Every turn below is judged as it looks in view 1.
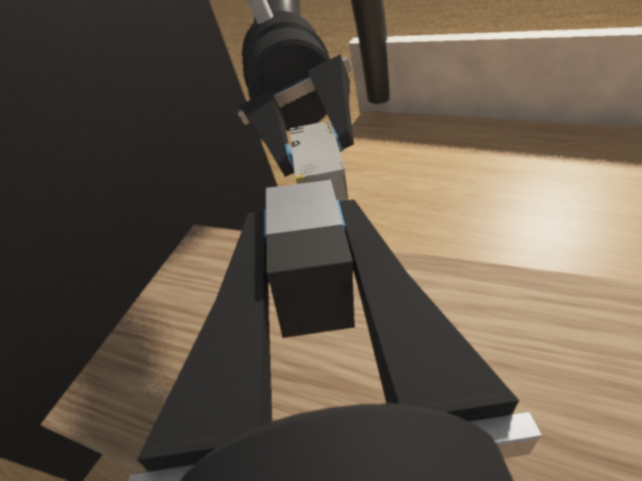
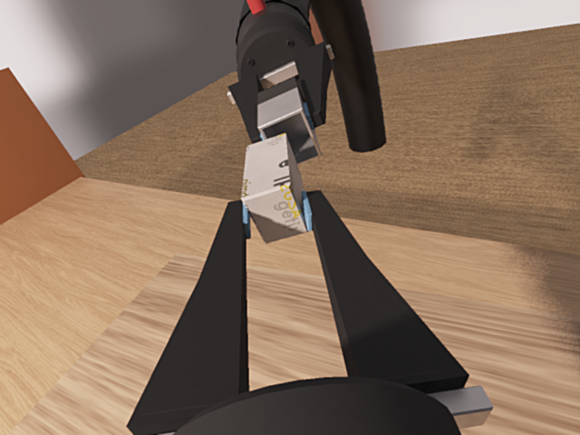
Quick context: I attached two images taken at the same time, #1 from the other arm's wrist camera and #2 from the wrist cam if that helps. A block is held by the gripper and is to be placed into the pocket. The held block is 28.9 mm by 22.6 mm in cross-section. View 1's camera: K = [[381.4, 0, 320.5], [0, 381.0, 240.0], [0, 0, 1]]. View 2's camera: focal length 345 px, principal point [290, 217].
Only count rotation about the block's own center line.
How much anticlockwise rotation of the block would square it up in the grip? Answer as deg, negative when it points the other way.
14

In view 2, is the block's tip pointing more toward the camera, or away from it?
away
